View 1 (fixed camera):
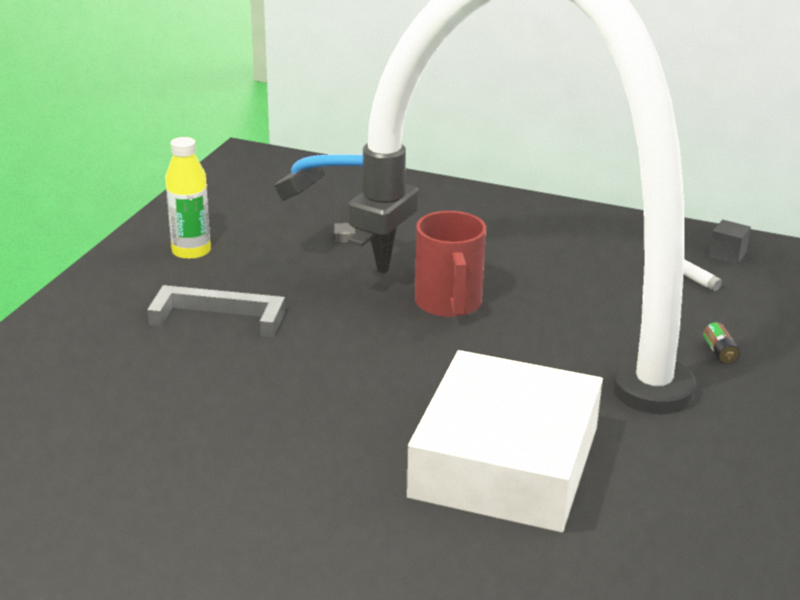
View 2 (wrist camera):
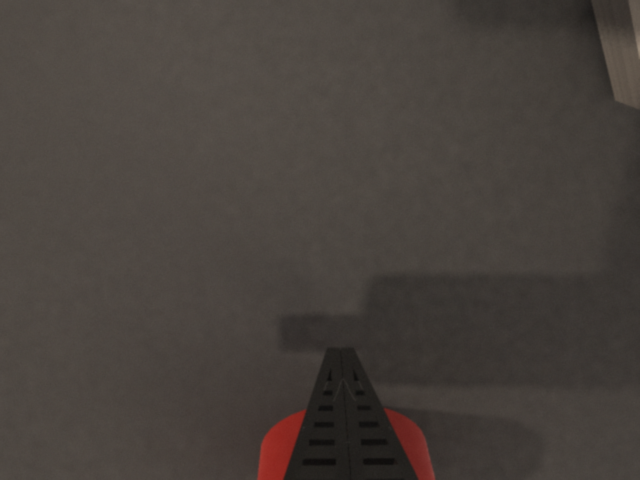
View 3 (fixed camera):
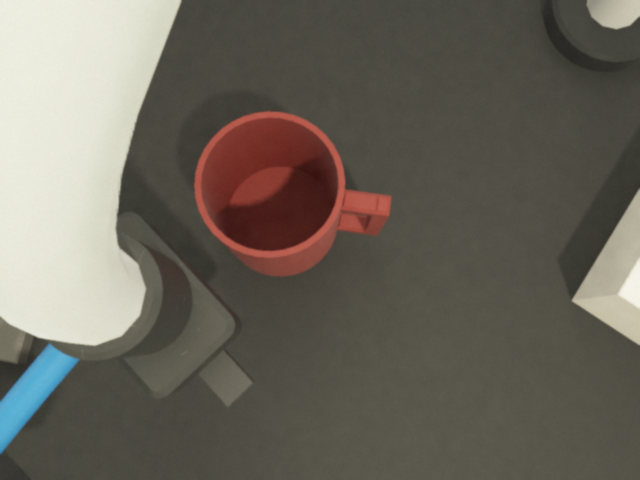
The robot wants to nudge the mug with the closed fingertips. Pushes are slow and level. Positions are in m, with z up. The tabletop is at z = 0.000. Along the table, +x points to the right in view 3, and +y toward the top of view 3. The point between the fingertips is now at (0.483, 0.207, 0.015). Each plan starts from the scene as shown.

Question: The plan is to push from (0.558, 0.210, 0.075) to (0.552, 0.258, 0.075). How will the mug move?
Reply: It slides along with almost no turn.

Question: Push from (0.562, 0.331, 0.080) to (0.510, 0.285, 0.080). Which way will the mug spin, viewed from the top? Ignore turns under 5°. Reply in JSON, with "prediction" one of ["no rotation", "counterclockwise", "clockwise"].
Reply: {"prediction": "counterclockwise"}

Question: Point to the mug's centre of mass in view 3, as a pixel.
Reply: (285, 207)

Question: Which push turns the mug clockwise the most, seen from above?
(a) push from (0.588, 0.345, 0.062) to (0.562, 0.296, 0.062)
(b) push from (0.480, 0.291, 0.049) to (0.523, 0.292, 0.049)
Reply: (b)

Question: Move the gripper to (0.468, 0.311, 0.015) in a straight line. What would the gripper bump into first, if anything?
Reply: The mug

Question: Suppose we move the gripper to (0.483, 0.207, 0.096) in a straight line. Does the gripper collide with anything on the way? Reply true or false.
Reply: false

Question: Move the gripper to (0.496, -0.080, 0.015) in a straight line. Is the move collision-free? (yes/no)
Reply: no

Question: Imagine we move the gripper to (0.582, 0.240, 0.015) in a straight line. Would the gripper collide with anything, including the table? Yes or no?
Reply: Yes
